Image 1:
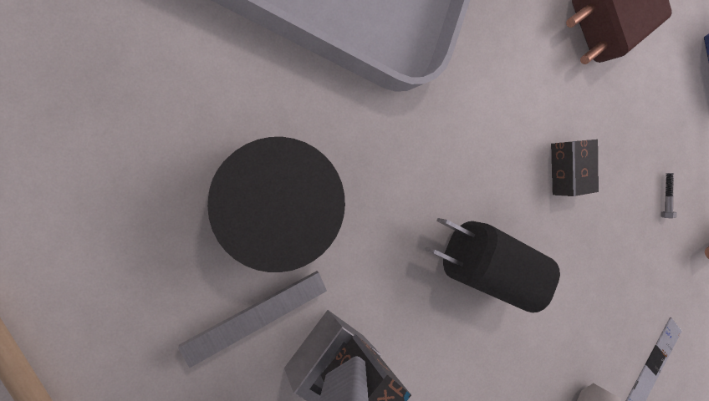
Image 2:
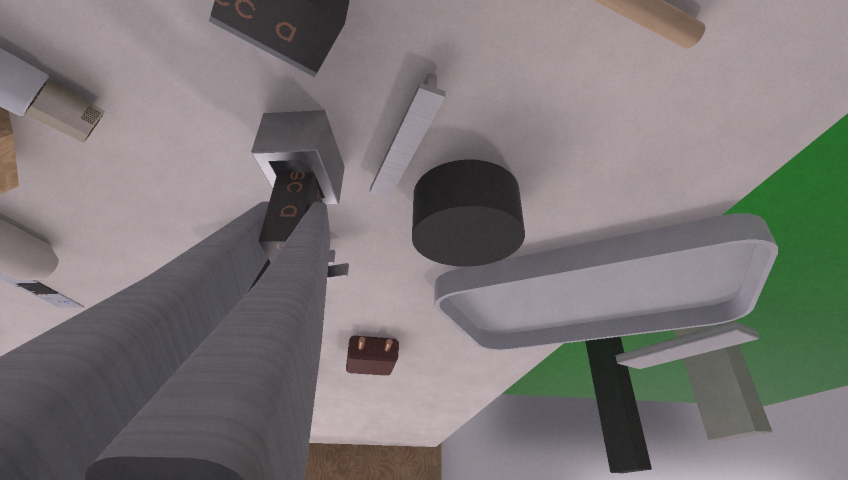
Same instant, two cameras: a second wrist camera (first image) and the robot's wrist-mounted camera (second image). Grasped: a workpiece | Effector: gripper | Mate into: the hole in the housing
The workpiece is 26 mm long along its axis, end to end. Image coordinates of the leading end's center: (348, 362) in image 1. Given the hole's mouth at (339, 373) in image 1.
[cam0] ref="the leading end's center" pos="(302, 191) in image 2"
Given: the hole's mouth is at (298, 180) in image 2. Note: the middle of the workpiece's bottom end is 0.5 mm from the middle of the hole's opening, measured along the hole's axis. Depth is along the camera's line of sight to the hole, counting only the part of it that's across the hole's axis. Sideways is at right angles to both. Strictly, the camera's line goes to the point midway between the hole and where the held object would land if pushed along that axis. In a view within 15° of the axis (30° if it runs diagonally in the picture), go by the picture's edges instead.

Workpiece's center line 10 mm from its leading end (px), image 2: (296, 214)
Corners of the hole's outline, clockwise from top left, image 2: (267, 161), (308, 159), (325, 198), (289, 199)
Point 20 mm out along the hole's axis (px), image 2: (286, 232)
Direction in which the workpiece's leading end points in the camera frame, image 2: [0.01, -0.83, 0.56]
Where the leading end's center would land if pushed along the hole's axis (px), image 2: (302, 189)
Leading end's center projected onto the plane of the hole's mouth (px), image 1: (348, 362)

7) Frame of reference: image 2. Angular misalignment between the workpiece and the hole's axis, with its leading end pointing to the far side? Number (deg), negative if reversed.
2

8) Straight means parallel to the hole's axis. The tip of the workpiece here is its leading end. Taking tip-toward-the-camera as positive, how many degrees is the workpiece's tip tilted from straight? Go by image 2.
-2 degrees

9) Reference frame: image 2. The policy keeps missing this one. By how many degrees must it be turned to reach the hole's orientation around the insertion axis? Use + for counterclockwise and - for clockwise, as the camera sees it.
4°

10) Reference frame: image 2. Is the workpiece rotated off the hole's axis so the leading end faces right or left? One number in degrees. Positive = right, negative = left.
0

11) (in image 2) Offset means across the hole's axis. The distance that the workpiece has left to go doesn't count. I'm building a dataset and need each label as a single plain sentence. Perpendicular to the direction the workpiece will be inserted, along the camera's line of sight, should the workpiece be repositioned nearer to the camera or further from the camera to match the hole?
It should be repositioned nearer to the camera.

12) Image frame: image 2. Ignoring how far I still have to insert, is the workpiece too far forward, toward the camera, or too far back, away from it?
It's too far back.

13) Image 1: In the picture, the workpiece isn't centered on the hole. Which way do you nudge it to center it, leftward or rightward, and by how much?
Leftward, 4.6 mm

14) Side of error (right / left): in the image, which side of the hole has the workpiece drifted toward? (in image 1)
Right
